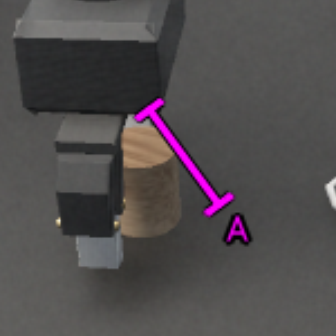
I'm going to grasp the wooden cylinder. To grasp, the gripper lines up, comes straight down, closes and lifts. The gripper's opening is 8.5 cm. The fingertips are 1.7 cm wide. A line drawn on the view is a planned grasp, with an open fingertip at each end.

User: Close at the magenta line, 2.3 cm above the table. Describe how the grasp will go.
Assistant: A finger catches its edge, and pushes it aside.
